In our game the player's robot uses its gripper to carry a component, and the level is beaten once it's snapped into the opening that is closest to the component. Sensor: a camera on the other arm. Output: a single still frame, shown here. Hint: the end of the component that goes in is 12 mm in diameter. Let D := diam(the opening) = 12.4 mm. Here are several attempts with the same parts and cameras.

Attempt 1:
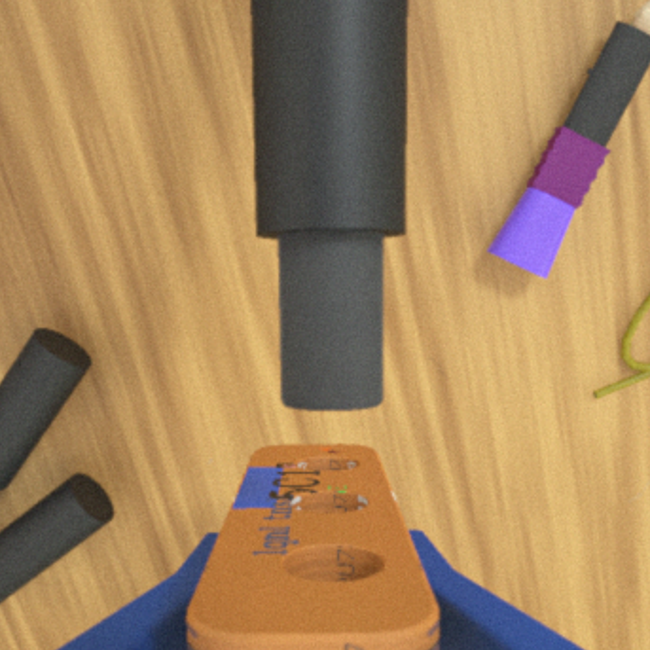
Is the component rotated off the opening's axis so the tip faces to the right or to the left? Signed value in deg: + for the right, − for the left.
0
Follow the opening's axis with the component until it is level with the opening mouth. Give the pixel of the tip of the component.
x=333, y=561

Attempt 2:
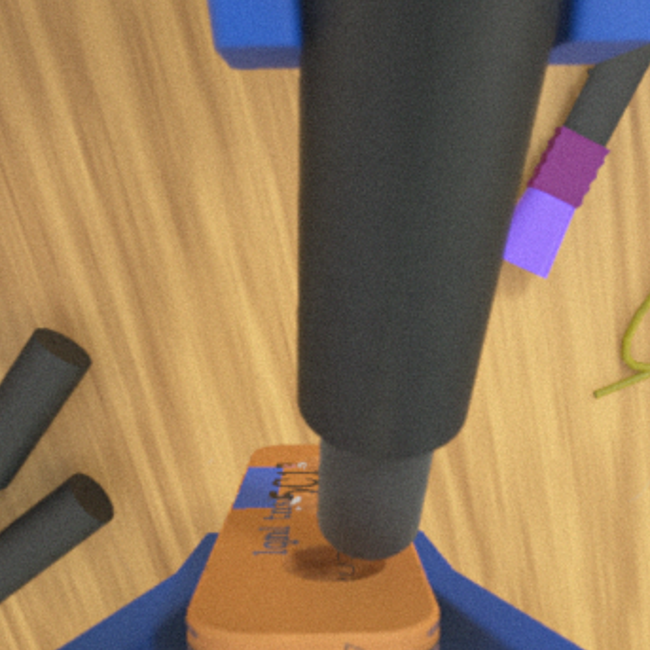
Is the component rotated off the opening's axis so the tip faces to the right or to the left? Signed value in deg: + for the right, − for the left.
-3
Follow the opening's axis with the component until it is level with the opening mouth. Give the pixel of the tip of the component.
x=367, y=567

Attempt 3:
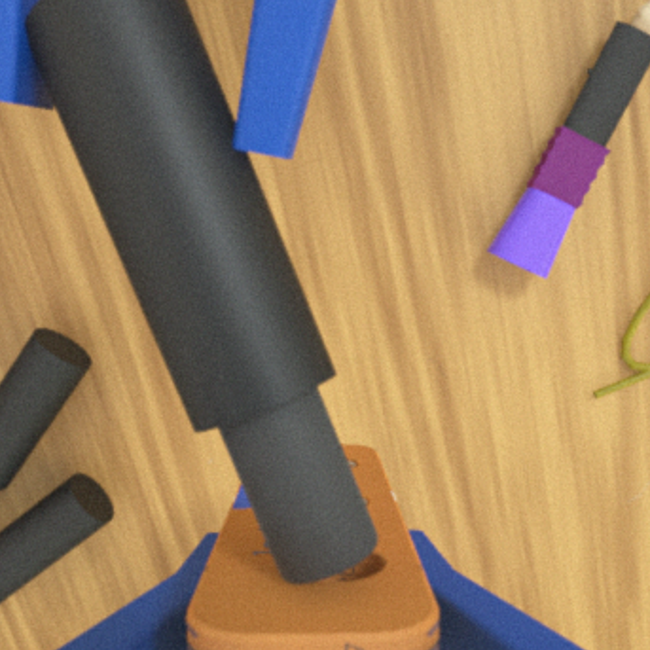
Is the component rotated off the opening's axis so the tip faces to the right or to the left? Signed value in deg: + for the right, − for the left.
21
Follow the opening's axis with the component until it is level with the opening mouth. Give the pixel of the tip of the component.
x=331, y=577
